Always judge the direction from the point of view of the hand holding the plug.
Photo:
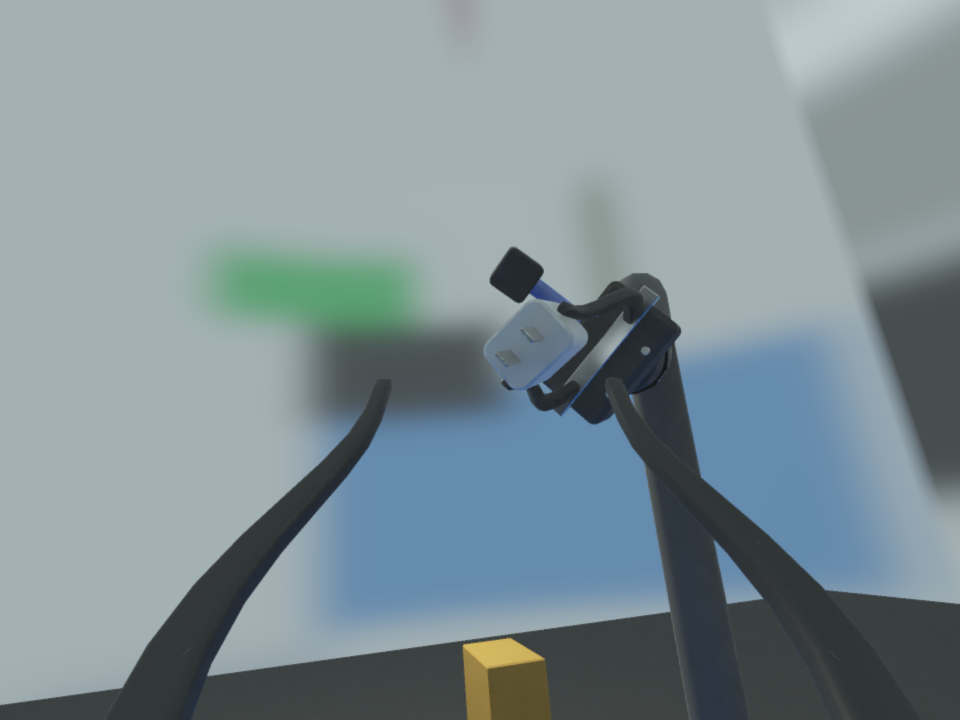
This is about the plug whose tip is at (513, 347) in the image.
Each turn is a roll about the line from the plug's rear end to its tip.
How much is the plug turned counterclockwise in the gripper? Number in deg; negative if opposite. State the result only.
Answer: 9

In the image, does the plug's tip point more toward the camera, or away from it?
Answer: toward
